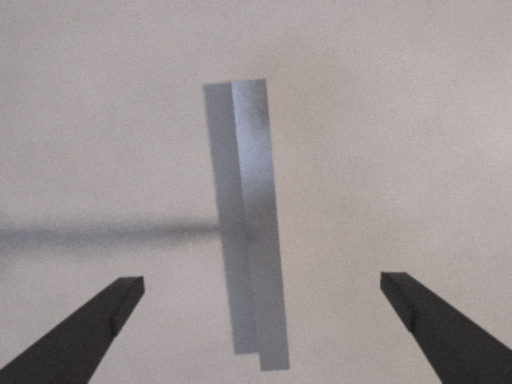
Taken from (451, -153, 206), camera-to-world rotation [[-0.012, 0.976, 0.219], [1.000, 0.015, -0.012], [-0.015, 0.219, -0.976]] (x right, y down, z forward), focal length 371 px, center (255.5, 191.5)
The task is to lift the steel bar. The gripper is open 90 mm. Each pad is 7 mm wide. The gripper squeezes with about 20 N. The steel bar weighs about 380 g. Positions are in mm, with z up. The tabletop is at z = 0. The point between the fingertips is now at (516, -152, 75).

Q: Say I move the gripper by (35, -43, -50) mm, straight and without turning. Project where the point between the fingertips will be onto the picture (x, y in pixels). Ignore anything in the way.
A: (179, 297)

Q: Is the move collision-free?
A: Yes.

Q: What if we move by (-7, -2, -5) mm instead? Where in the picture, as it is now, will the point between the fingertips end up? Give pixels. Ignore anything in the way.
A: (255, 259)

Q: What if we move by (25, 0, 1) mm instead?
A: (260, 341)

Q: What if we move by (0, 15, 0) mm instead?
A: (300, 281)

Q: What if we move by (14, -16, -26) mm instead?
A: (227, 282)

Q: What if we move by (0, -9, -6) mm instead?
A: (239, 274)

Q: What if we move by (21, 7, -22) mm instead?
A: (276, 302)

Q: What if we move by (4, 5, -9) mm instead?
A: (274, 279)
